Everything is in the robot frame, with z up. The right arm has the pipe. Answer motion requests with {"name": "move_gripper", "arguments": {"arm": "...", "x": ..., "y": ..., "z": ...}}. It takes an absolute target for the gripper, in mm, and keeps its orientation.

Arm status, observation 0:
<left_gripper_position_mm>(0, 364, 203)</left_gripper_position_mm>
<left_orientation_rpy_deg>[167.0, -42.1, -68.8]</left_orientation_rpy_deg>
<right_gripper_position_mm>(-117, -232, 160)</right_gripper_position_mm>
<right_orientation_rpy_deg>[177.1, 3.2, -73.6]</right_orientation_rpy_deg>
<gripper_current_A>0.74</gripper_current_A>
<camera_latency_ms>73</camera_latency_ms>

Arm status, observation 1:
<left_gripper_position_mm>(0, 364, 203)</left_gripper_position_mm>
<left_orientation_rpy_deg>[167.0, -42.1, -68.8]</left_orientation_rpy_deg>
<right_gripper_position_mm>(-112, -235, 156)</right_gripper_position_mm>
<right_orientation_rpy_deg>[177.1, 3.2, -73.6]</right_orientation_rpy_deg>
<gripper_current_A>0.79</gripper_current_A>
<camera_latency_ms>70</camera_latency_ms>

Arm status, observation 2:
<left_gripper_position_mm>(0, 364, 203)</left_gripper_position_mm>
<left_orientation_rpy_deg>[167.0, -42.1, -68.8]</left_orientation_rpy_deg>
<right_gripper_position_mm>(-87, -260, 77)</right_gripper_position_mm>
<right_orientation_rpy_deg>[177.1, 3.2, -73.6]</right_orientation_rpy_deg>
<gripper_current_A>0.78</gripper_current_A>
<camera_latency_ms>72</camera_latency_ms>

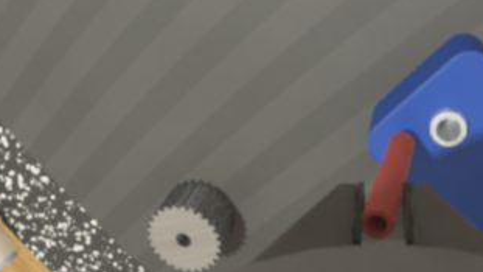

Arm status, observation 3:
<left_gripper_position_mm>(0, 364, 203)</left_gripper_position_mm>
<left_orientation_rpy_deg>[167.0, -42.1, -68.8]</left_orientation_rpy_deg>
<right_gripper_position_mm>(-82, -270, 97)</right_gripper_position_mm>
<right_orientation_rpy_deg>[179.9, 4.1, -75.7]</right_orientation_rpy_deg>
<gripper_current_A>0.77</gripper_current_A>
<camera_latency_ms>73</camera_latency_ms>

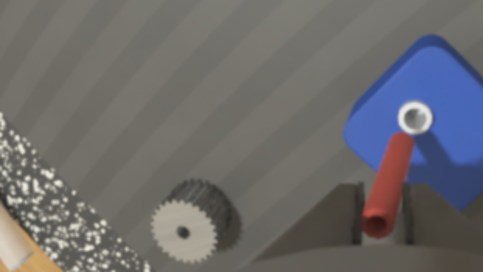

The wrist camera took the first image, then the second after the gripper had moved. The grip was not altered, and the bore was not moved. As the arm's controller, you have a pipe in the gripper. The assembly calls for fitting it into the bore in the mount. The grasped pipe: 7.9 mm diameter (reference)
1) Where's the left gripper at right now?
(0, 364, 203)

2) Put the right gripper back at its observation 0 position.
{"name": "move_gripper", "arguments": {"arm": "right", "x": -117, "y": -232, "z": 160}}
